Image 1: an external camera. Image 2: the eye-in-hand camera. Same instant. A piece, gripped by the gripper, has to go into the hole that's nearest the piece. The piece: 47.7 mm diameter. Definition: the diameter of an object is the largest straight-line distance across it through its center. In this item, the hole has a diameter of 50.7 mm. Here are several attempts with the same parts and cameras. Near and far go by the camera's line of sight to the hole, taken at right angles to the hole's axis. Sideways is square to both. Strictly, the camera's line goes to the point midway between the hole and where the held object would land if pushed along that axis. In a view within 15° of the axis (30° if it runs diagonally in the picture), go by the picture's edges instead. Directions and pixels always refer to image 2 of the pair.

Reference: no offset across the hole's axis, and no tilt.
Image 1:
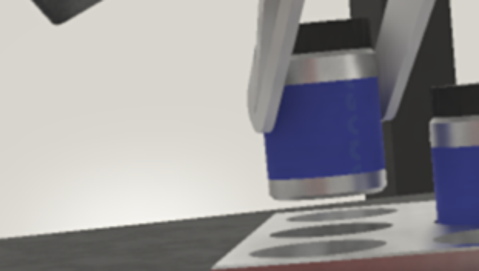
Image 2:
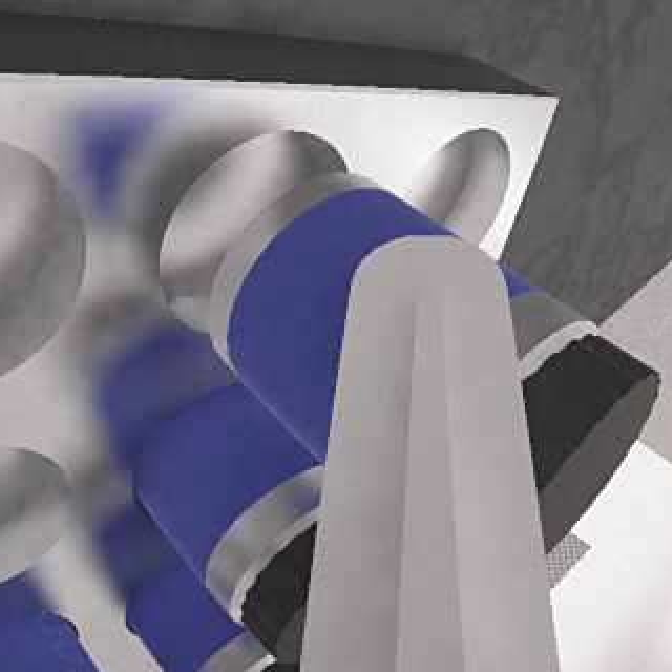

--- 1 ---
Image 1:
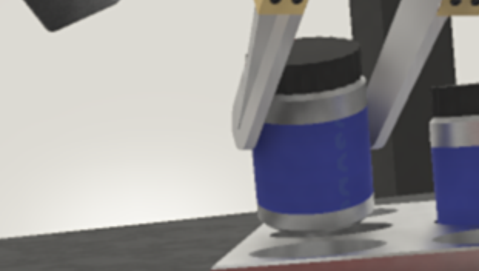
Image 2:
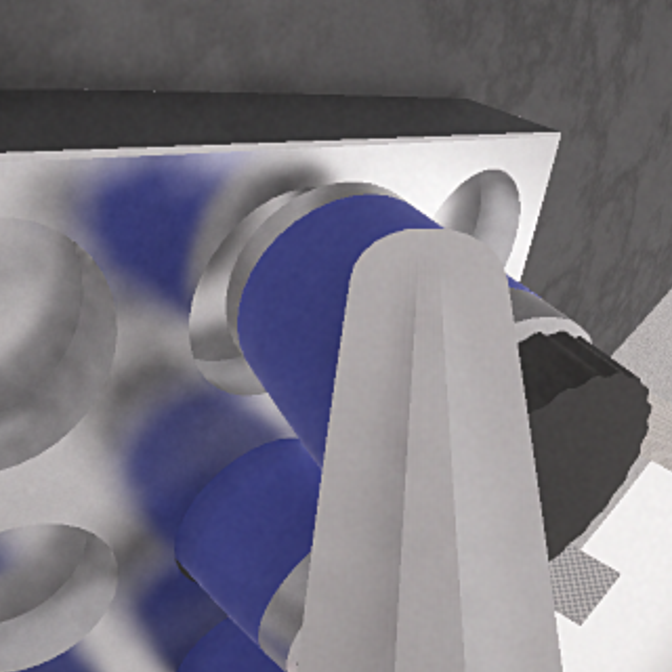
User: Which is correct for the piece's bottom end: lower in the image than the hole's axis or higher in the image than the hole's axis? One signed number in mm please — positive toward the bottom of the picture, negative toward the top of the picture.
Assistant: -7.6
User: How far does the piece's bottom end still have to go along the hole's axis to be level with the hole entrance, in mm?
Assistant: 6.3 mm
